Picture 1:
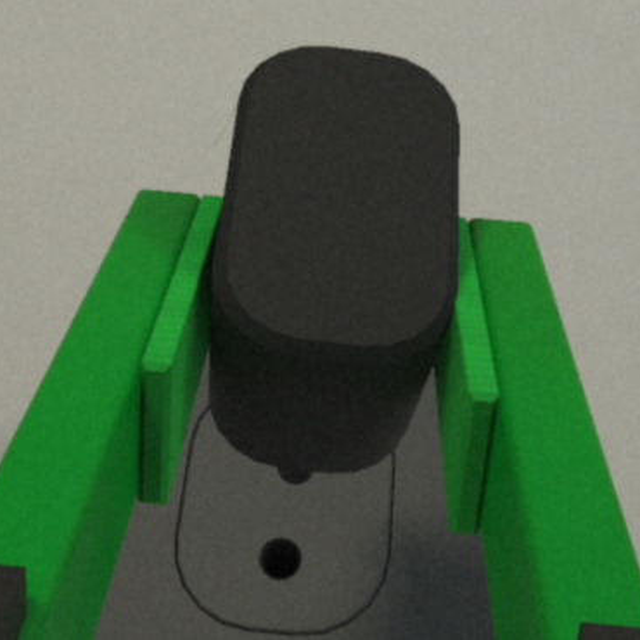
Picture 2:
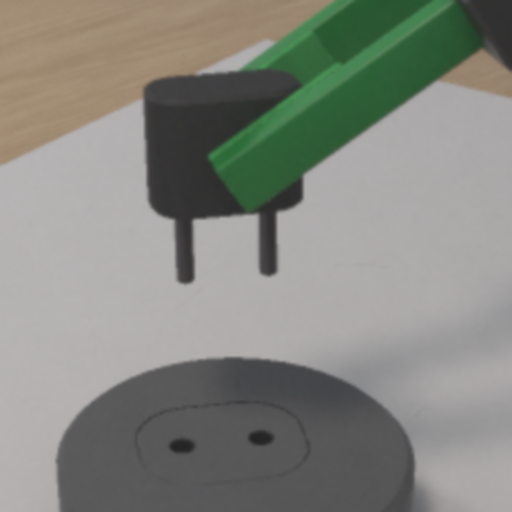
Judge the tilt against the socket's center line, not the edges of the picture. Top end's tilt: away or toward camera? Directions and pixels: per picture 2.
away

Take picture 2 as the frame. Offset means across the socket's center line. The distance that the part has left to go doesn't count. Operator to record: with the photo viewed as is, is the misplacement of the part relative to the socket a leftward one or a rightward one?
Rightward

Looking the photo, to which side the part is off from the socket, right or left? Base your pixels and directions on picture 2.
Right

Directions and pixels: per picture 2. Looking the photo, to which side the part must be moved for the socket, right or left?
Left

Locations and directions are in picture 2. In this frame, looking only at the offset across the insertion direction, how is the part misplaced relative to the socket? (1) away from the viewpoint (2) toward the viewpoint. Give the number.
1

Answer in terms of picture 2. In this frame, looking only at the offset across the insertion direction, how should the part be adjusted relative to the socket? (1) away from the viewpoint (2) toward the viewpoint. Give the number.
2
